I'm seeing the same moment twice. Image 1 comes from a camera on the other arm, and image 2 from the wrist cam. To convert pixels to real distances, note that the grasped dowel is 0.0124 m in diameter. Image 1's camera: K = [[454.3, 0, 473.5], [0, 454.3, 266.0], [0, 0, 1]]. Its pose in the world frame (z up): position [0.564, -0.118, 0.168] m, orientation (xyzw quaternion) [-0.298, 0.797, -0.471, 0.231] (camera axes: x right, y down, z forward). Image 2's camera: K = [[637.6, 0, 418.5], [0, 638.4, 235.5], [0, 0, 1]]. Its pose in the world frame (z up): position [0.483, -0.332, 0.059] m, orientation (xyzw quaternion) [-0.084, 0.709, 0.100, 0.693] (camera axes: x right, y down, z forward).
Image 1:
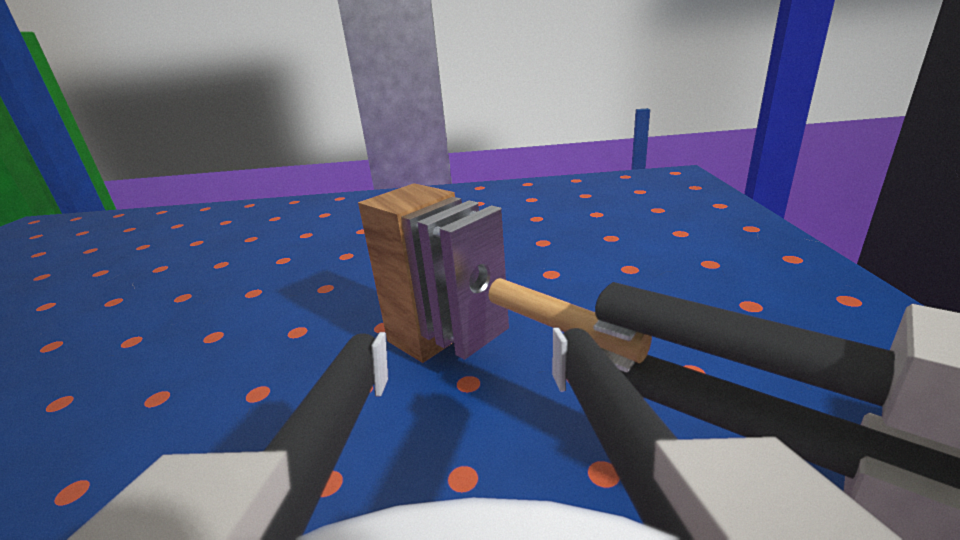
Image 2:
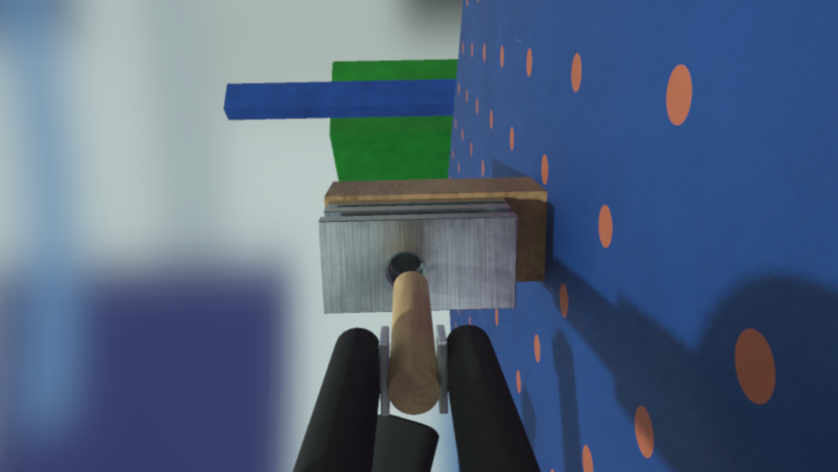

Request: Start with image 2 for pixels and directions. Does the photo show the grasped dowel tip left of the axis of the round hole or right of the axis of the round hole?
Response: Right
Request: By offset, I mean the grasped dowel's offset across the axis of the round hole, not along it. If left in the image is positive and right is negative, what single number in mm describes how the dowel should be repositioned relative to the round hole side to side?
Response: +2 mm
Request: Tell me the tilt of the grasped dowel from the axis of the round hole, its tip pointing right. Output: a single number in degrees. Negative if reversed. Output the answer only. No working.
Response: 0.3
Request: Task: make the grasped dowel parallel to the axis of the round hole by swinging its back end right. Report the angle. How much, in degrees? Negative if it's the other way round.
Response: 0.3
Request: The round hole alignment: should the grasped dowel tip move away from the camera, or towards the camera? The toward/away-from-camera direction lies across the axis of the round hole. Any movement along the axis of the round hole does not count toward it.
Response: Towards
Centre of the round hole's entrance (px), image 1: [480, 278]
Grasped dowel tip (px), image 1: [497, 290]
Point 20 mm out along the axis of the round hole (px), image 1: [510, 290]
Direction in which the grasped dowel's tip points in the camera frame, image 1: [-0.72, -0.25, 0.65]
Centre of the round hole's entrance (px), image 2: [405, 270]
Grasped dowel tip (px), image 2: [411, 287]
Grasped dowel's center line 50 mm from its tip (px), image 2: [412, 349]
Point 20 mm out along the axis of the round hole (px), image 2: [406, 289]
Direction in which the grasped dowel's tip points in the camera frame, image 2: [-0.02, -0.26, 0.97]
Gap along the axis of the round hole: 13 mm
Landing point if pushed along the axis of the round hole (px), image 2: [410, 275]
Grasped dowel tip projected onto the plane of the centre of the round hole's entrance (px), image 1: [477, 283]
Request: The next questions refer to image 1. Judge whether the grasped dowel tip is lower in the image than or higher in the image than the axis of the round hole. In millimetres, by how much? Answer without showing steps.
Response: Lower, 3 mm
